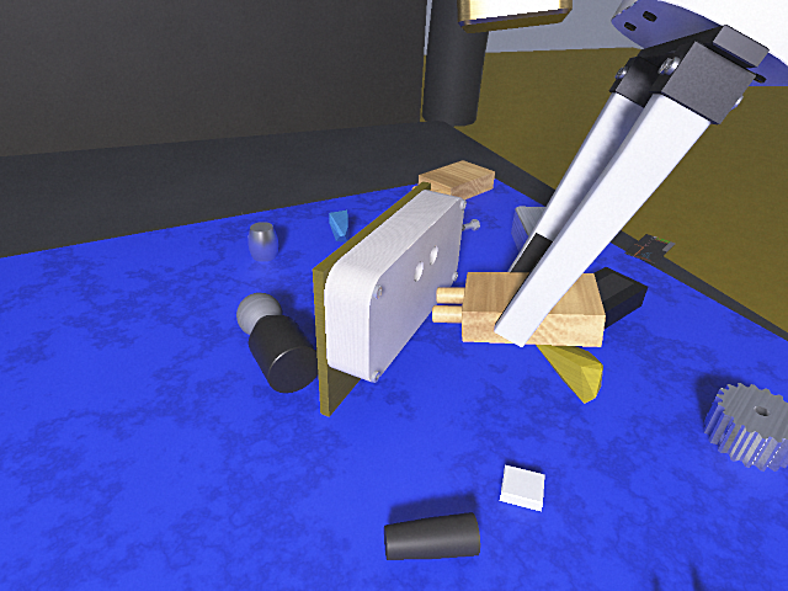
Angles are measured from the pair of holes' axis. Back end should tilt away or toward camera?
toward
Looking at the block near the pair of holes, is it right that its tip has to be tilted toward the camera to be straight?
No
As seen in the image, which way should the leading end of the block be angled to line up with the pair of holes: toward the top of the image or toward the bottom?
top
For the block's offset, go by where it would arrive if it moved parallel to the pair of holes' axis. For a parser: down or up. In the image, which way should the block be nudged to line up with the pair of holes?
up
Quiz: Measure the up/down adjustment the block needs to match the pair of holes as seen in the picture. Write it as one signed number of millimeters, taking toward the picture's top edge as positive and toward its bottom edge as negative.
+17.9 mm
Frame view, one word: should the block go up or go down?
up
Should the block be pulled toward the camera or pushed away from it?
pulled
